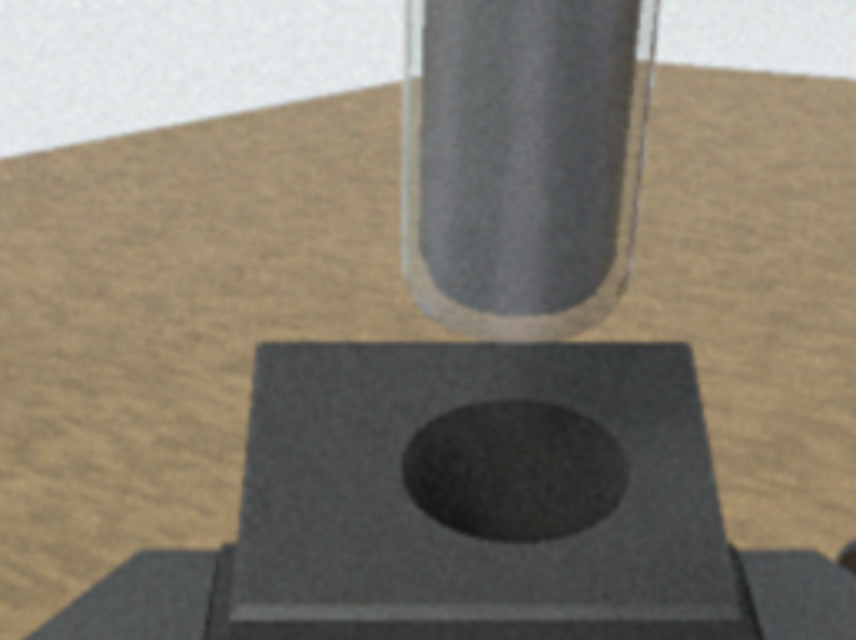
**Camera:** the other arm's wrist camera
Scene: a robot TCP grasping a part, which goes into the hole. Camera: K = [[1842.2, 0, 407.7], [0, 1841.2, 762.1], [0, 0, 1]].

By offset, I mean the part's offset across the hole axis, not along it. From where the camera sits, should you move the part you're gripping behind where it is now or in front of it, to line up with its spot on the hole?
Behind
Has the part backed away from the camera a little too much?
No
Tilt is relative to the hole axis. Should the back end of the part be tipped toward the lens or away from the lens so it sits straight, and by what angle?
Toward the lens, 2°
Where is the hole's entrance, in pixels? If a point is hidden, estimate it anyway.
(515, 468)
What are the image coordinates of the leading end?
(515, 287)
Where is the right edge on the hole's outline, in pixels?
(630, 473)
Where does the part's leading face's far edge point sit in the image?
(517, 235)
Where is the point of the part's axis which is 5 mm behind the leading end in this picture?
(522, 170)
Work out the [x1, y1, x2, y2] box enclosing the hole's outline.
[401, 399, 630, 543]
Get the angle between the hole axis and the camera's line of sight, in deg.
52
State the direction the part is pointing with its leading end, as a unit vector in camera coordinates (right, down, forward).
[-0.01, 0.70, 0.71]
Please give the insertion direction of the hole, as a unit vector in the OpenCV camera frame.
[0.00, 0.68, 0.74]
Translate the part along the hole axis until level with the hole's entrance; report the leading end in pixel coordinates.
(505, 487)
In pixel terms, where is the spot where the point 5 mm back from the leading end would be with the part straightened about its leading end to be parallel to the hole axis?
(520, 172)
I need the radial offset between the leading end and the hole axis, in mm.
1.4
